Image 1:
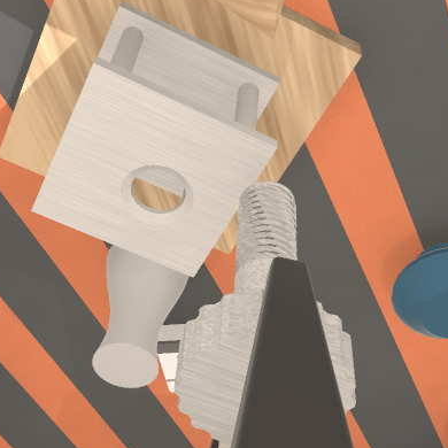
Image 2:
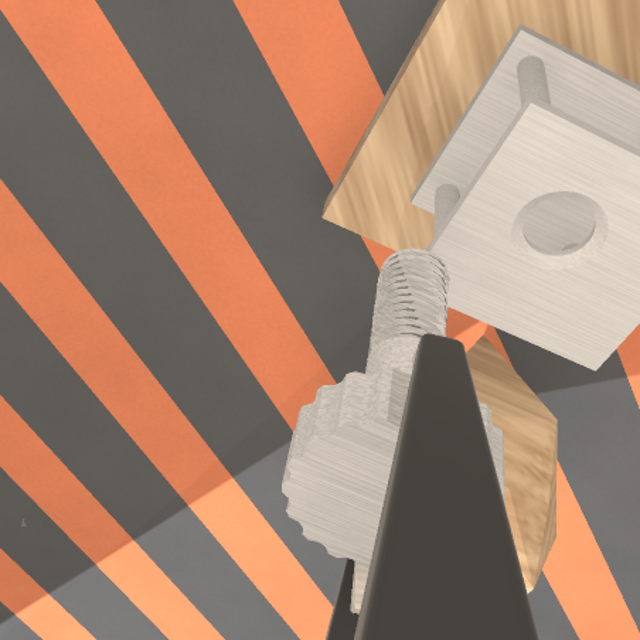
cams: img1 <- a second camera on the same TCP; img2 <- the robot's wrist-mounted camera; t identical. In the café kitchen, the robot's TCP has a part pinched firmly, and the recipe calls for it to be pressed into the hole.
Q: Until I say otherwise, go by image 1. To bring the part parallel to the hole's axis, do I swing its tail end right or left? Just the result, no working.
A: left
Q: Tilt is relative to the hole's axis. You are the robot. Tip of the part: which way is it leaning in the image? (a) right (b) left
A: b
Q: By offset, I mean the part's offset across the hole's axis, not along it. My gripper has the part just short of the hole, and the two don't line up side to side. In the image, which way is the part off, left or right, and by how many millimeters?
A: Right, 23.5 mm
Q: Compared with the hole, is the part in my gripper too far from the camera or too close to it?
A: It's too close to the camera.
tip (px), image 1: (267, 202)
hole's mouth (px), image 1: (157, 195)
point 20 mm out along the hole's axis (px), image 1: (142, 254)
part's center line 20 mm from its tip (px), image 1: (266, 268)
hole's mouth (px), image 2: (559, 231)
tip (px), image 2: (414, 275)
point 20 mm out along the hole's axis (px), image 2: (570, 305)
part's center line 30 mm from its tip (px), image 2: (402, 396)
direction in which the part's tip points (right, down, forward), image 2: [0.10, -0.60, 0.79]
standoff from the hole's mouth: 7.4 mm
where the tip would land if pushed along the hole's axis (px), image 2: (415, 249)
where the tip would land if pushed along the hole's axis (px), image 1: (268, 181)
